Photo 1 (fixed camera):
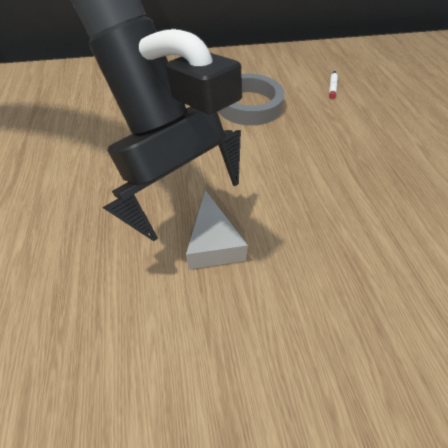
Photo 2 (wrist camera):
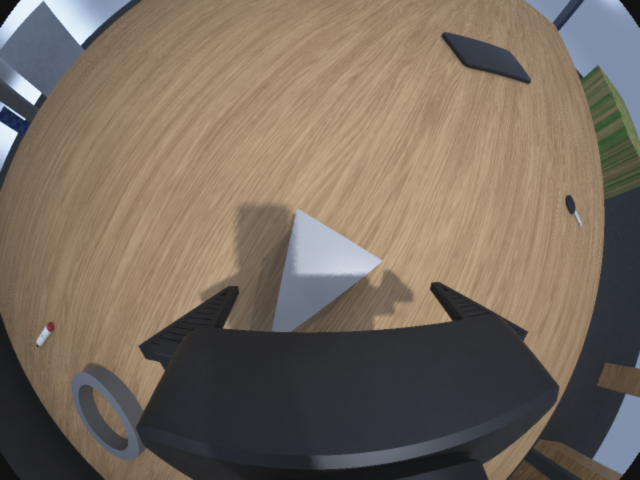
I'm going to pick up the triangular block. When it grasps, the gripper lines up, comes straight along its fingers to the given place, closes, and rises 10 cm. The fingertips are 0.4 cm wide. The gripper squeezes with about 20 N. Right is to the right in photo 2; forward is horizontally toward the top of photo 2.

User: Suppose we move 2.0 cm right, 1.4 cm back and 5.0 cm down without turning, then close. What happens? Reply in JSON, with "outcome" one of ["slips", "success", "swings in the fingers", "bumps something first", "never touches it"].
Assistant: {"outcome": "bumps something first"}

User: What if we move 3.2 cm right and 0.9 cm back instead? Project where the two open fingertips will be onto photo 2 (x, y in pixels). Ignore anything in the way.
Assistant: (305, 310) and (478, 298)

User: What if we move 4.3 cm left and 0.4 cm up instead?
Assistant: (160, 284) and (346, 289)
